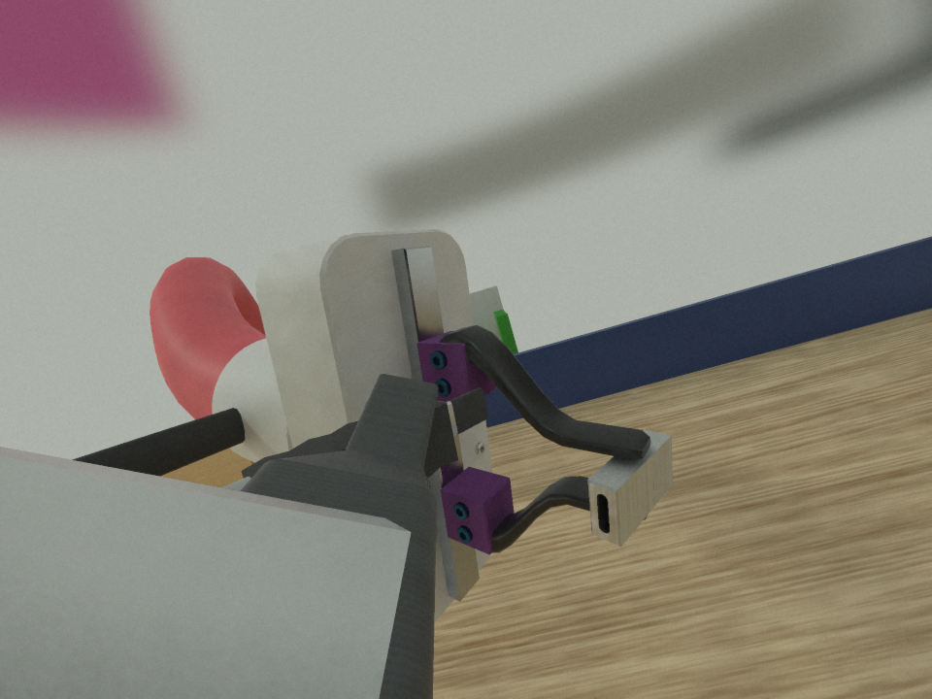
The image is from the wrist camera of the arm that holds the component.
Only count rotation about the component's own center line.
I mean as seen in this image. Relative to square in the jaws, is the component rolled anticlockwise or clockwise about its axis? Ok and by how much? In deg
32° anticlockwise

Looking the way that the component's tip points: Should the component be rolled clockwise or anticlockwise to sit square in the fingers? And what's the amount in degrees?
32° clockwise

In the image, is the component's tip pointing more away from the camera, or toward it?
away
